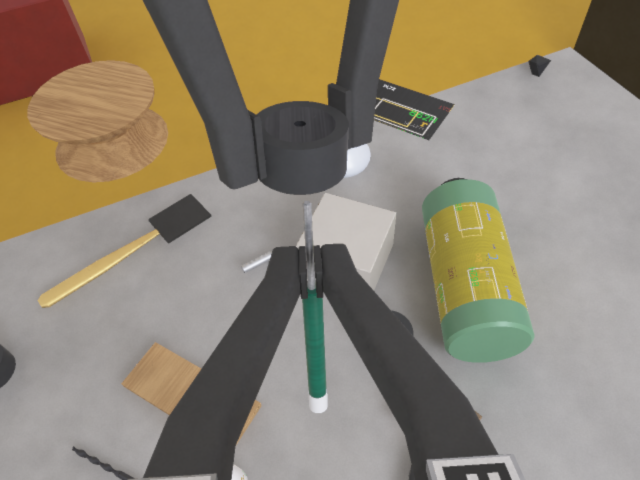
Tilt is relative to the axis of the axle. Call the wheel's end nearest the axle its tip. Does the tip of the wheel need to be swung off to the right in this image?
Yes.

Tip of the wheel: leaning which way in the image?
Left

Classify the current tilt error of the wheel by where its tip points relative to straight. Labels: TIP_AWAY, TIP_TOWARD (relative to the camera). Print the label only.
TIP_AWAY

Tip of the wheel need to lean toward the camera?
Yes

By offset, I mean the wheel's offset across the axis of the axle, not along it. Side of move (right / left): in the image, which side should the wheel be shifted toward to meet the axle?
Right

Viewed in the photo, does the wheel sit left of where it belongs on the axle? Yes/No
Yes

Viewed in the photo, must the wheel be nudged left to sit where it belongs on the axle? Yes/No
No

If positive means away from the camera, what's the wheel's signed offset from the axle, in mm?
+2 mm
